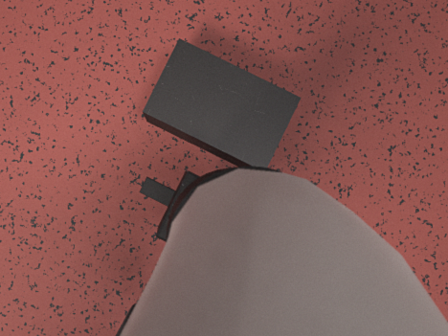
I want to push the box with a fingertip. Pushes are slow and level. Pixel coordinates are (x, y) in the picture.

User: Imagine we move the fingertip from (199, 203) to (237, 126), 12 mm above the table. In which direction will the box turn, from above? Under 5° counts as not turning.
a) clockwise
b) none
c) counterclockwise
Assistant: c

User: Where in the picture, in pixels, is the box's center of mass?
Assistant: (217, 110)

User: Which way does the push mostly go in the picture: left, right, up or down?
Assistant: up
